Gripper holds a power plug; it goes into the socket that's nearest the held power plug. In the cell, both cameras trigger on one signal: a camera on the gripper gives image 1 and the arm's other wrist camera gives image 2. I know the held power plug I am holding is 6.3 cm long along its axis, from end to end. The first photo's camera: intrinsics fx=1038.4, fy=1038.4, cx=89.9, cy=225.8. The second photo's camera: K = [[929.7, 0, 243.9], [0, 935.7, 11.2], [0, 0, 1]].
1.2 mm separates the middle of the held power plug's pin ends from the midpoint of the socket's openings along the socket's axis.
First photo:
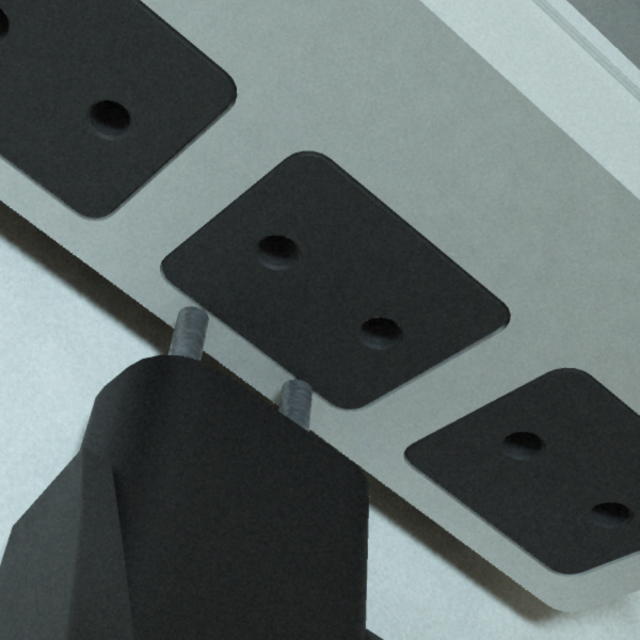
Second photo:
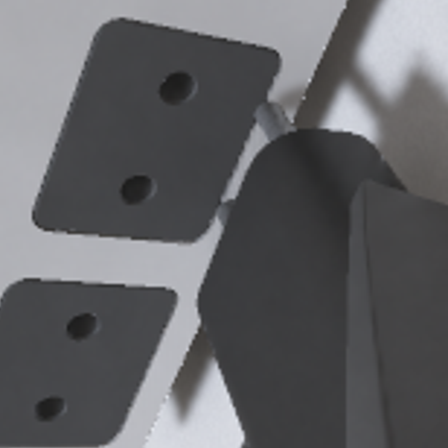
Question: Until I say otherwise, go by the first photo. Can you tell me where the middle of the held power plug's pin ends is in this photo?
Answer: (246, 352)
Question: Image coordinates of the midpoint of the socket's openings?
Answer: (329, 293)
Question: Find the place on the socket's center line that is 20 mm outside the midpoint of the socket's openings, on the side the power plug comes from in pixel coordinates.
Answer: (321, 405)
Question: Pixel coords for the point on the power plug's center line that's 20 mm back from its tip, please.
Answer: (228, 463)
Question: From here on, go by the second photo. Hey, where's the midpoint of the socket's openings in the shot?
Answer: (157, 140)
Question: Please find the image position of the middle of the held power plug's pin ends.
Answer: (247, 160)
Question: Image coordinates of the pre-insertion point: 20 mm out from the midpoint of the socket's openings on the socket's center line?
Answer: (192, 224)
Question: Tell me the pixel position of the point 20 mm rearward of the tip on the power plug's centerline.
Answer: (291, 243)
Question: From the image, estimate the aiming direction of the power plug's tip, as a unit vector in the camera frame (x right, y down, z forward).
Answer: [-0.32, -0.46, 0.83]
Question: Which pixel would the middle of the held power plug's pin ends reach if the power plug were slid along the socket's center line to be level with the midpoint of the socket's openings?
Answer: (244, 156)
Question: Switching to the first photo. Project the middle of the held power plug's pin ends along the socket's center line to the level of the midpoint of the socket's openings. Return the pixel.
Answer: (247, 345)
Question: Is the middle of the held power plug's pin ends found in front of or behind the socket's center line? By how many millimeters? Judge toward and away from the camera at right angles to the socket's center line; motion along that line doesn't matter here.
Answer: 11.7 mm behind
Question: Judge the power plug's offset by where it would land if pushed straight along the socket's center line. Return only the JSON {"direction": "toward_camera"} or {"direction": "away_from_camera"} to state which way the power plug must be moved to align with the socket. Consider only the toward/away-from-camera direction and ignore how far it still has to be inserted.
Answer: {"direction": "toward_camera"}
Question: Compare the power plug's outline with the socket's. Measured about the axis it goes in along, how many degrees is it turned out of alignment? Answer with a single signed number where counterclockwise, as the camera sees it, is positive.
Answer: +2 degrees
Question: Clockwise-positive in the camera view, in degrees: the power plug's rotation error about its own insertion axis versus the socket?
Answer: -2°
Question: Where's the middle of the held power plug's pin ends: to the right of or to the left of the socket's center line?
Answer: Left
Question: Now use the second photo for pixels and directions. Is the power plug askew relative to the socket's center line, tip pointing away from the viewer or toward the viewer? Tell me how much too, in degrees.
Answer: 0 deg
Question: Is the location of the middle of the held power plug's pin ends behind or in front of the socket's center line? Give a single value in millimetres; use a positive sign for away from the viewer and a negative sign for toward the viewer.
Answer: 10.7
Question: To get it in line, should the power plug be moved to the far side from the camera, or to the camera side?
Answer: To the camera side, 10.7 mm.
